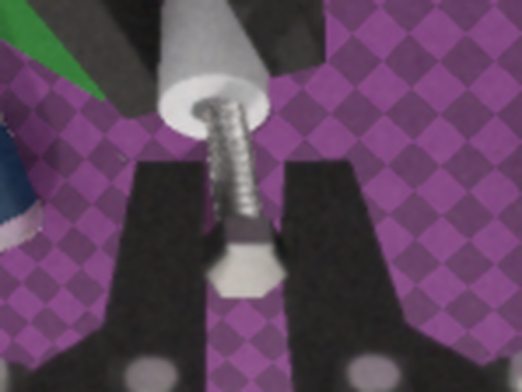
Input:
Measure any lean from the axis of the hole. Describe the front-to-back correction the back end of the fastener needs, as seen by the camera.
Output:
Leaning away from the camera
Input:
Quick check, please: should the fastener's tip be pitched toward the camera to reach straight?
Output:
Yes
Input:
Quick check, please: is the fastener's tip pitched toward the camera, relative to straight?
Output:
No
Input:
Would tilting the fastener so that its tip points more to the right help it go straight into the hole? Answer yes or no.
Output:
yes
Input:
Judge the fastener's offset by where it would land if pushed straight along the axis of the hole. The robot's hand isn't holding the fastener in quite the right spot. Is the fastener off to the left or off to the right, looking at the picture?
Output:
It's off to the right.
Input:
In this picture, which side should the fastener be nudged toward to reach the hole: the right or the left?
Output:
It should be nudged toward the left.
